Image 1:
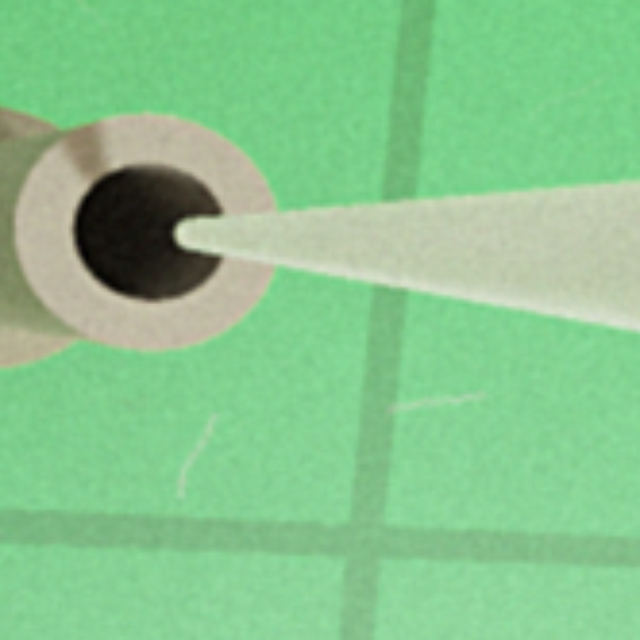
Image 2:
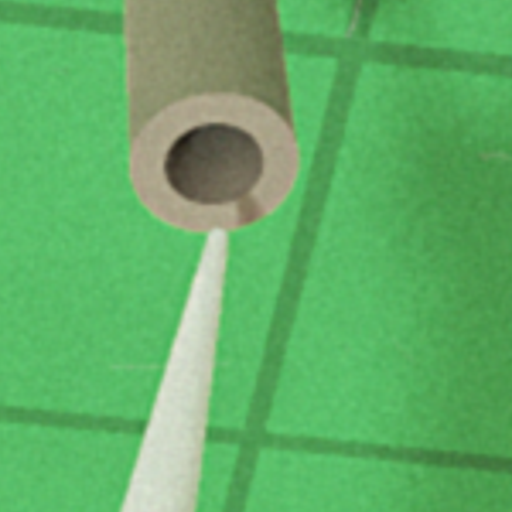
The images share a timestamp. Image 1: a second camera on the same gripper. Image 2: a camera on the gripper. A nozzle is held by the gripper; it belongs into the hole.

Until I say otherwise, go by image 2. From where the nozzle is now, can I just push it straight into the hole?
Not yet. Tilt the nozzle's back end 10° to the right and 3° away from the viewer, pivoting on its leading end. Then push it straight in.
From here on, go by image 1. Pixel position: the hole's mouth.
[151, 232]
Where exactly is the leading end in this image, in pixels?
[190, 233]
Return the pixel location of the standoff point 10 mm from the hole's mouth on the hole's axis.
[193, 231]
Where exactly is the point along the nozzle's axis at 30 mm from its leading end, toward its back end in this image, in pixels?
[494, 248]
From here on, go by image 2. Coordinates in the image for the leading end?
[218, 237]
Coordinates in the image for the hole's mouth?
[214, 164]
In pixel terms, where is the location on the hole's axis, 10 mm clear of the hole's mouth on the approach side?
[221, 249]
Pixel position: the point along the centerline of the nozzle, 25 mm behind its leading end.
[167, 475]
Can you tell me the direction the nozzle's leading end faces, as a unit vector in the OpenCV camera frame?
[0.21, -0.64, 0.74]
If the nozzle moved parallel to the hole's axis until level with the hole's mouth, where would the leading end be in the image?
[212, 163]
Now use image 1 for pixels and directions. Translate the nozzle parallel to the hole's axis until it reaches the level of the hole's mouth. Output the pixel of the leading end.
[154, 234]
